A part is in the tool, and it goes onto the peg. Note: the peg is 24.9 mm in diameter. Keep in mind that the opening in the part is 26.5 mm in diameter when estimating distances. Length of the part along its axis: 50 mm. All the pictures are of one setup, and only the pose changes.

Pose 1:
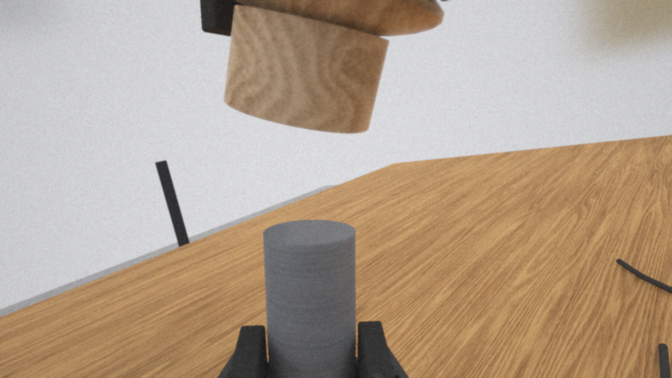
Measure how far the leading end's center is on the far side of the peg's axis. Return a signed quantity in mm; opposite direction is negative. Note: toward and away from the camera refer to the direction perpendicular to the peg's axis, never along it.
-2.2
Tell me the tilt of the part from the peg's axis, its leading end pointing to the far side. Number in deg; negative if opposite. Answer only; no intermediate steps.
10

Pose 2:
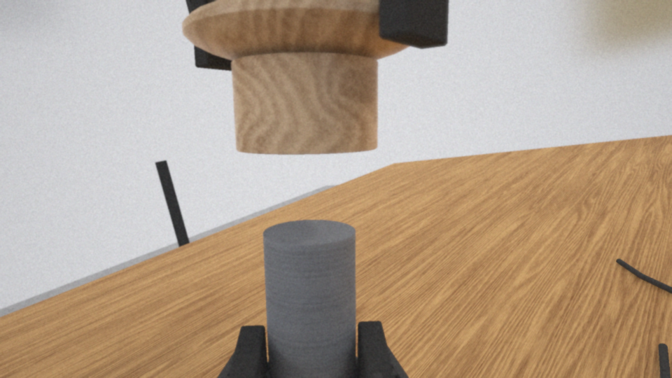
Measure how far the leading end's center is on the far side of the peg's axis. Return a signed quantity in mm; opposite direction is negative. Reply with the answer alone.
0.0
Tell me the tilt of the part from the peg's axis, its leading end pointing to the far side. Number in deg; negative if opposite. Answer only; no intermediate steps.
0

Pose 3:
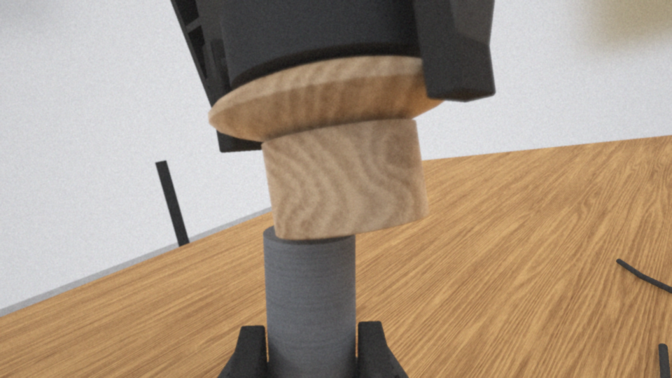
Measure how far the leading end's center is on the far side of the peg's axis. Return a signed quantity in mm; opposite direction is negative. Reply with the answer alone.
-12.5
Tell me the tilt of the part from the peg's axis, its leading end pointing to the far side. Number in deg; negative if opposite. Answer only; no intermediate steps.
-8

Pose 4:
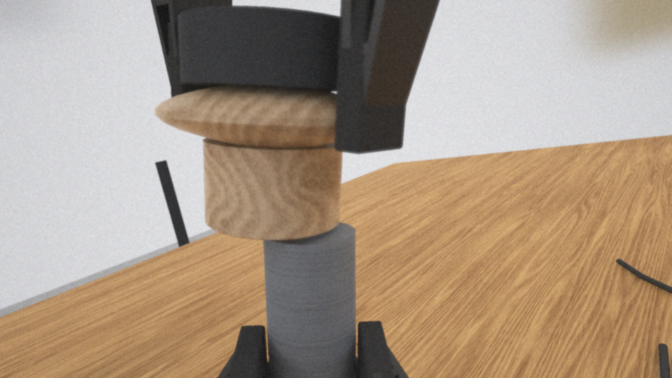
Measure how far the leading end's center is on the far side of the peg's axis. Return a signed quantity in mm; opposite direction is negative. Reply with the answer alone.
4.0
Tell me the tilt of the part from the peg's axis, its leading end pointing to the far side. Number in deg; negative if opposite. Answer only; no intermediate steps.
3

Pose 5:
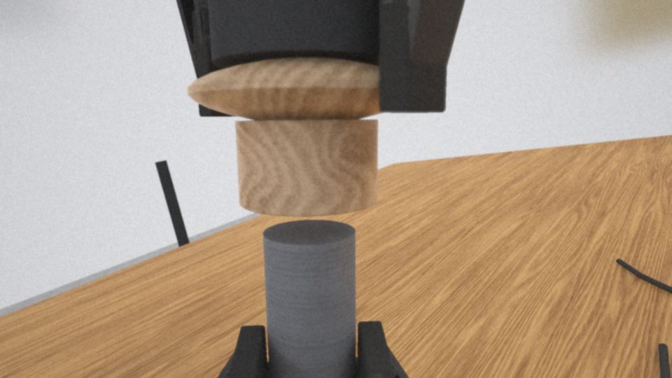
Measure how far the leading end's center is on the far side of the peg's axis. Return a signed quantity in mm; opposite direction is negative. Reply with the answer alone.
0.1
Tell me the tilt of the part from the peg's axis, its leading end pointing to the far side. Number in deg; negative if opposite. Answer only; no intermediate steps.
0
